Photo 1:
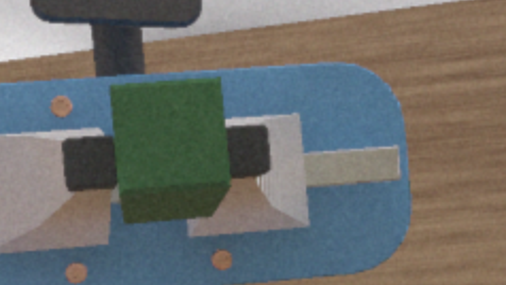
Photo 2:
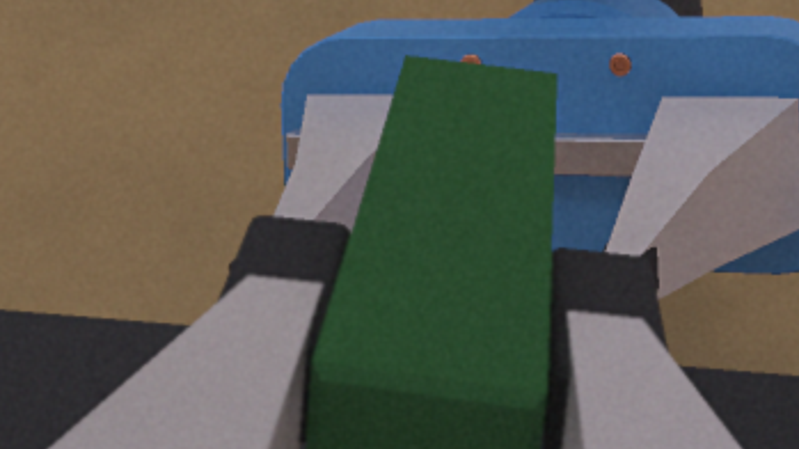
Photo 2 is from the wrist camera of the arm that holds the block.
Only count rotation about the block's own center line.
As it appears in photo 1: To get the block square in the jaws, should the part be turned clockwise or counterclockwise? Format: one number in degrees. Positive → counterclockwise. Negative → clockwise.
0
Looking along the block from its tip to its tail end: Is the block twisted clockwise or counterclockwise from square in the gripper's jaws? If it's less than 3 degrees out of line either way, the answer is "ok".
ok
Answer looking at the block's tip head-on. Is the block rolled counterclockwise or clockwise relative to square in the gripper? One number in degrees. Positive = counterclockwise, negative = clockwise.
0
